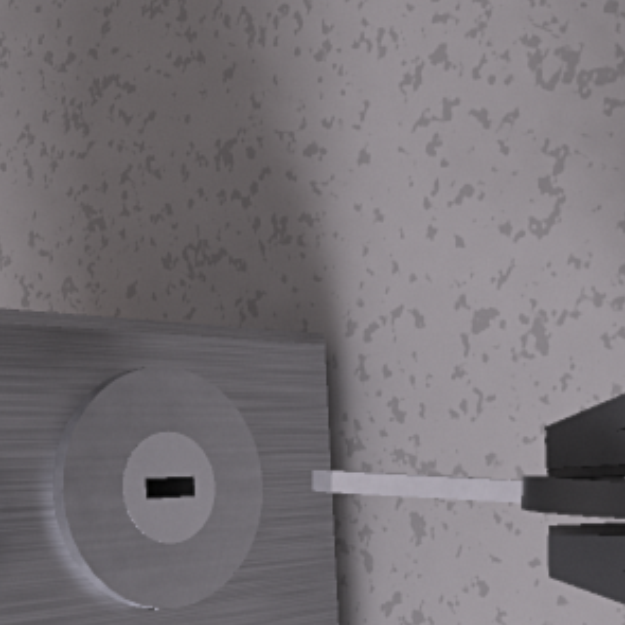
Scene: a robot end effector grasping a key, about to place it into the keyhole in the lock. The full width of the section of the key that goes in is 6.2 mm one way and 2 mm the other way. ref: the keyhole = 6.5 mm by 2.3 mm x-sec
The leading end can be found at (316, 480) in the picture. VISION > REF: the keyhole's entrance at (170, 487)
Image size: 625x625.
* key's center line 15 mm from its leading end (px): (466, 488)
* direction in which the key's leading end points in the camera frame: [-0.97, -0.05, 0.24]
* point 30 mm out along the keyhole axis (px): (373, 478)
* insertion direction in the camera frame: [-0.83, 0.03, 0.56]
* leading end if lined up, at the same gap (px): (349, 479)
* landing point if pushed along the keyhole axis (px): (136, 488)
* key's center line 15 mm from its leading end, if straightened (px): (437, 474)
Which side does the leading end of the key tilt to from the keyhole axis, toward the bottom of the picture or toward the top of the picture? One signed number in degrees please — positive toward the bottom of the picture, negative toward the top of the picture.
-5.1
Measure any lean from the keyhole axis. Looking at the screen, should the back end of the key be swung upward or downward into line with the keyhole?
upward
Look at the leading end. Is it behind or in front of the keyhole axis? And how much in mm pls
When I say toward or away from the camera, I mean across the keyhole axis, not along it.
in front, 4.4 mm
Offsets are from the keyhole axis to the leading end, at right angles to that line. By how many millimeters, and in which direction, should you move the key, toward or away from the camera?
4.4 mm away from the camera
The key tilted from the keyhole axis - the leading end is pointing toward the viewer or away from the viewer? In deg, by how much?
toward, 19.7°
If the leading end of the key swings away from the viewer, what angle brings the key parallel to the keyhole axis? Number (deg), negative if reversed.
+19.7
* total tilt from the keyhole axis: 20.4°
